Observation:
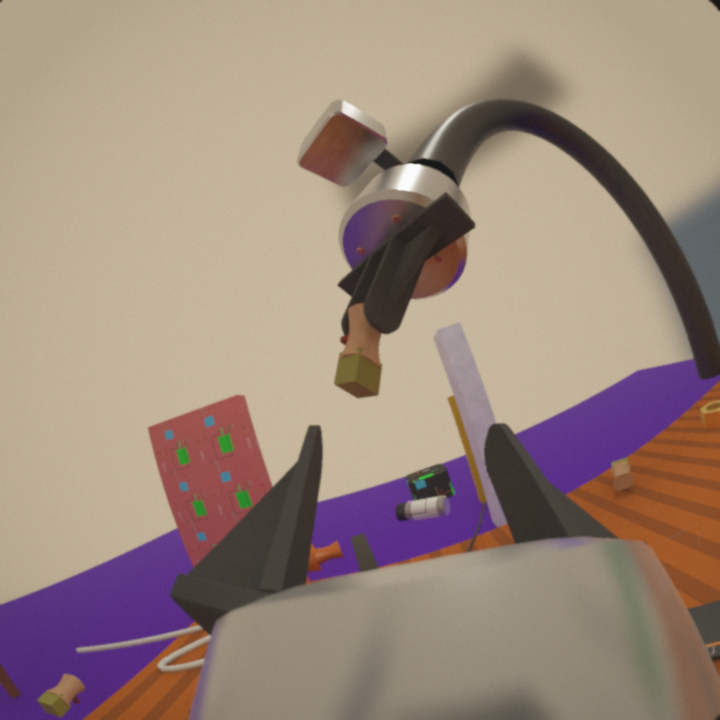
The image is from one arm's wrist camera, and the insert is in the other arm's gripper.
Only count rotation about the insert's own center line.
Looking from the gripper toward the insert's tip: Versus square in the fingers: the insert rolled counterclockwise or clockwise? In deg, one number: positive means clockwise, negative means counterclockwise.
-17
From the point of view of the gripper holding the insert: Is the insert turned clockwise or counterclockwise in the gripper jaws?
counterclockwise
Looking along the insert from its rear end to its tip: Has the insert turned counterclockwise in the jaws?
yes
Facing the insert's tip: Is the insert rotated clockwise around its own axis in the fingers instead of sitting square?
yes
